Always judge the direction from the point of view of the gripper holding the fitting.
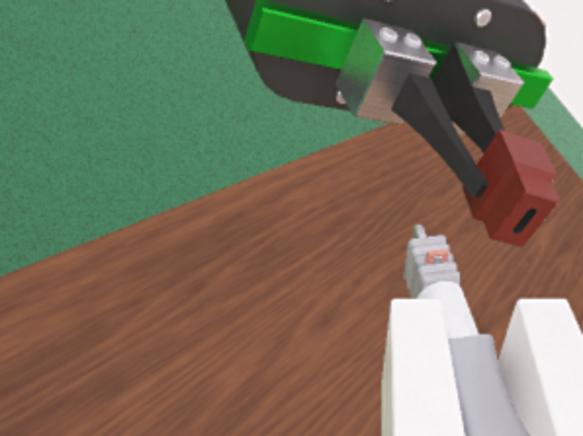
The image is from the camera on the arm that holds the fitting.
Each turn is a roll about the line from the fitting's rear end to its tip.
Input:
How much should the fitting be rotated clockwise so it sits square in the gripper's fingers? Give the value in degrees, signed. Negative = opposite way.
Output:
+1
